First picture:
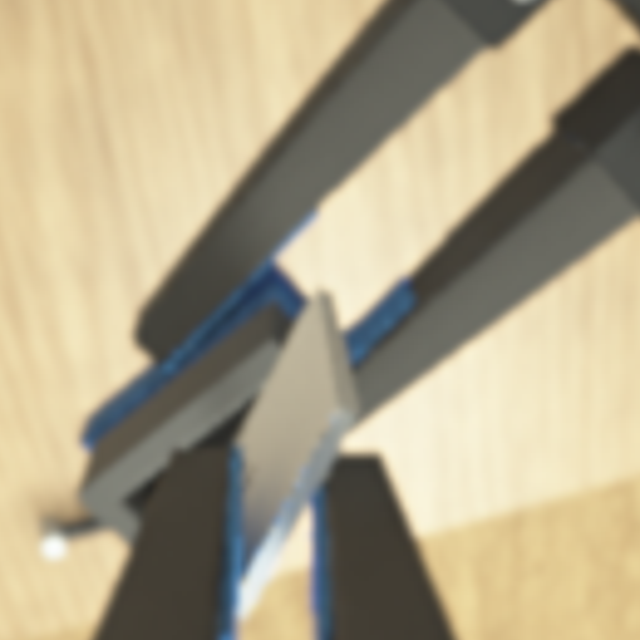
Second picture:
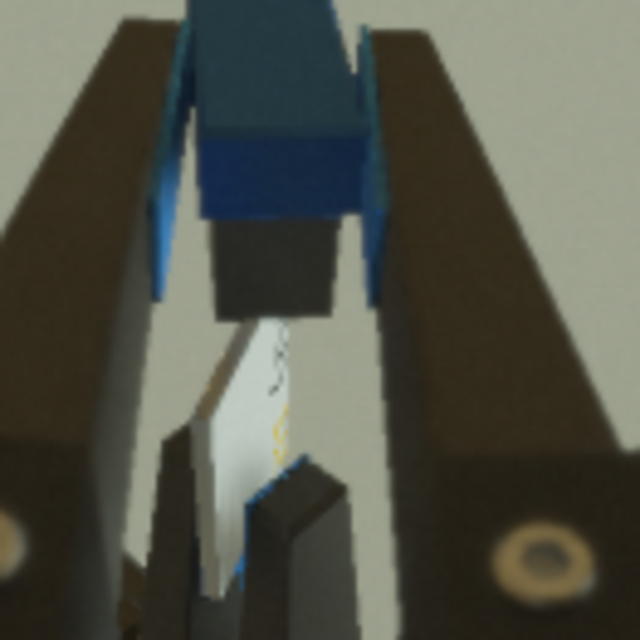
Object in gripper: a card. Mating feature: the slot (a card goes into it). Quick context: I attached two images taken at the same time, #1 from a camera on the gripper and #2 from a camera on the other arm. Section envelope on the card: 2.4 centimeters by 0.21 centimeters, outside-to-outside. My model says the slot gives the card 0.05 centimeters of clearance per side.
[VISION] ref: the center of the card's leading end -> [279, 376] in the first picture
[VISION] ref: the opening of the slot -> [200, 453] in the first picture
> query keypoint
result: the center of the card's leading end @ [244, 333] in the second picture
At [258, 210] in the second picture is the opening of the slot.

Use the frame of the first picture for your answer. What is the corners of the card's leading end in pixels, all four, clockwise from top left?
[317, 284], [334, 292], [244, 462], [229, 455]

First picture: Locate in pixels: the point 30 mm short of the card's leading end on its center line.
[288, 507]

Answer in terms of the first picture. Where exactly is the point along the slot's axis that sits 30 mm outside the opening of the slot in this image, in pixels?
[181, 593]

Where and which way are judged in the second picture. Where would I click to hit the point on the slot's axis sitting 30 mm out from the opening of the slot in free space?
[253, 390]

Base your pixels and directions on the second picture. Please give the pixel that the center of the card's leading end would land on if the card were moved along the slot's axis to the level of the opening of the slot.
[244, 310]

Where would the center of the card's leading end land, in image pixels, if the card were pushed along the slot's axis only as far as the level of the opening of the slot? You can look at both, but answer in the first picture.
[280, 365]

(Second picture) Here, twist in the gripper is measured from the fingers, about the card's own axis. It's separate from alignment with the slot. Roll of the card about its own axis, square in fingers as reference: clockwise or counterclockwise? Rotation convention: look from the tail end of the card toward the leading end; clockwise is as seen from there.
Clockwise

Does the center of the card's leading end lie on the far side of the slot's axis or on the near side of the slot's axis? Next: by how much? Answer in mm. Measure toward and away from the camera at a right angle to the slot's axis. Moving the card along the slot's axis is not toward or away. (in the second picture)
Near side, 15.5 mm

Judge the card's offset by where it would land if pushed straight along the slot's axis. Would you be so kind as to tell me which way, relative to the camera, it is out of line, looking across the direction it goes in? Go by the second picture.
Toward the camera

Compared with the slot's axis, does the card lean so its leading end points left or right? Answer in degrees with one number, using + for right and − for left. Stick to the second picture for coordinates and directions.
-1.2

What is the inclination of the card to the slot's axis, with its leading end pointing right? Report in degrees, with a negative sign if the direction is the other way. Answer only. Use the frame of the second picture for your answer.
-1.2

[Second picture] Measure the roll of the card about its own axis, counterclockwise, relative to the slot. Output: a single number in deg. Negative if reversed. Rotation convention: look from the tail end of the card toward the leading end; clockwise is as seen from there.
24.2

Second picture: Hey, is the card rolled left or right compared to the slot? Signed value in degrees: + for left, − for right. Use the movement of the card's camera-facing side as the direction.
24.2

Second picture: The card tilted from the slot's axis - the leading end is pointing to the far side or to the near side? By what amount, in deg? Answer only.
Far side, 1.8°

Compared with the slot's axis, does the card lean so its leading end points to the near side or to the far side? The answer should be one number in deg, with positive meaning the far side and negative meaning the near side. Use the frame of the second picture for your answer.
1.8

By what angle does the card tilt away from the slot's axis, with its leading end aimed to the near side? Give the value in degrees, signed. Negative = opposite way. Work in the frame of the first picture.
-0.7

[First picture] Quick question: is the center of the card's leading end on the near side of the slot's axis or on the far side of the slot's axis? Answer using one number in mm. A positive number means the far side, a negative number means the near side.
-12.9

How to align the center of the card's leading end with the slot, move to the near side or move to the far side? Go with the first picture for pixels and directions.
Far side
